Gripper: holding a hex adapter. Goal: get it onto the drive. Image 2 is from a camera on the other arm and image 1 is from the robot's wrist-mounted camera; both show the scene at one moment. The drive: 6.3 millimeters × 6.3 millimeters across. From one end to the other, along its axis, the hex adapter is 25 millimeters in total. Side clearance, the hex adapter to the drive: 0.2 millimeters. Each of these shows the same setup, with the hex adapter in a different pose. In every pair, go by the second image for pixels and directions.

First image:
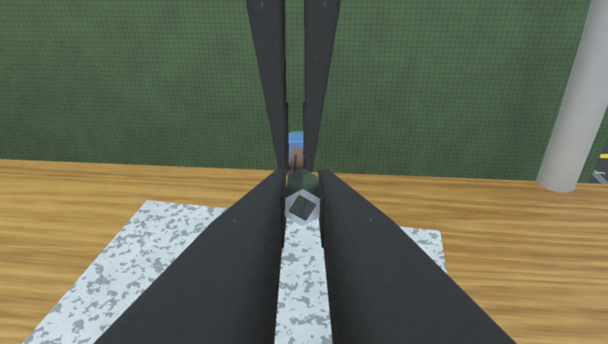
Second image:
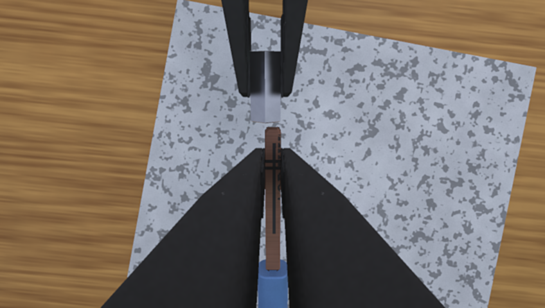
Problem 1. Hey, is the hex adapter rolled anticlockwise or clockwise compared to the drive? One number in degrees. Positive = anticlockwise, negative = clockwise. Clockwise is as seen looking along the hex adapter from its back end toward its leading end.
-31

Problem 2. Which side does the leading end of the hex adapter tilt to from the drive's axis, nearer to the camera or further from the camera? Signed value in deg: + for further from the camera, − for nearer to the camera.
-3

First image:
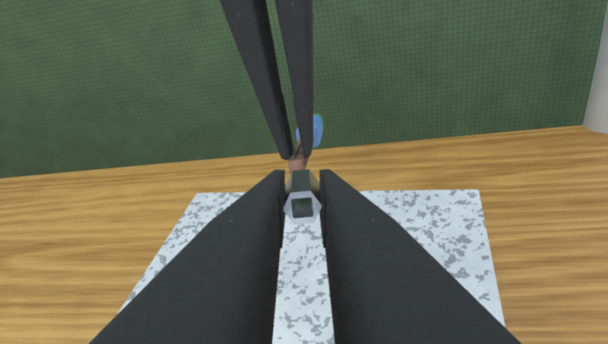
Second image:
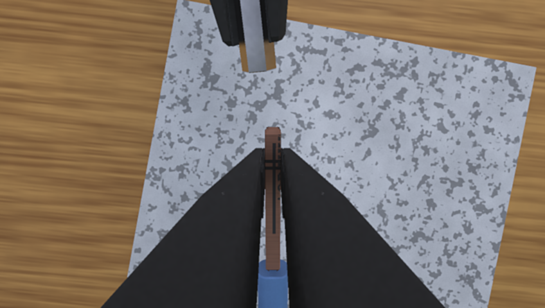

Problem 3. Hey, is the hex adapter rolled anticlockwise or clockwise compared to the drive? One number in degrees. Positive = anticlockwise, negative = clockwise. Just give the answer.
-4

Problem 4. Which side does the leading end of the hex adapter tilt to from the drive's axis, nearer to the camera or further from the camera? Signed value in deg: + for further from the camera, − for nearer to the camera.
0

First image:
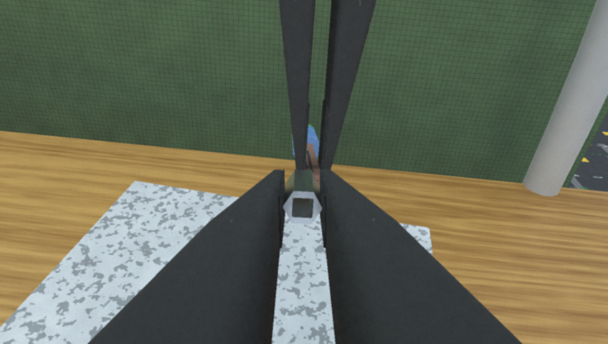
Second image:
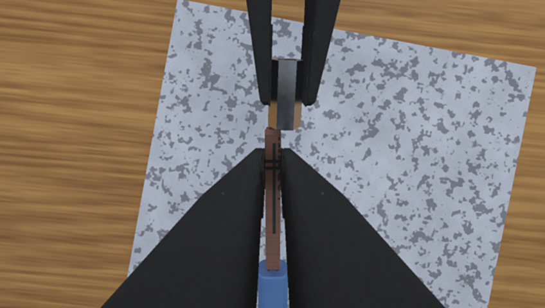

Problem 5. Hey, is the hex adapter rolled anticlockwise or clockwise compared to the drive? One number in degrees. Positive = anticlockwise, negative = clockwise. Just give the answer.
0

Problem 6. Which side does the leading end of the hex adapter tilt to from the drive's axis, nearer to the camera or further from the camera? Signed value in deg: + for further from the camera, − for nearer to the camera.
-1
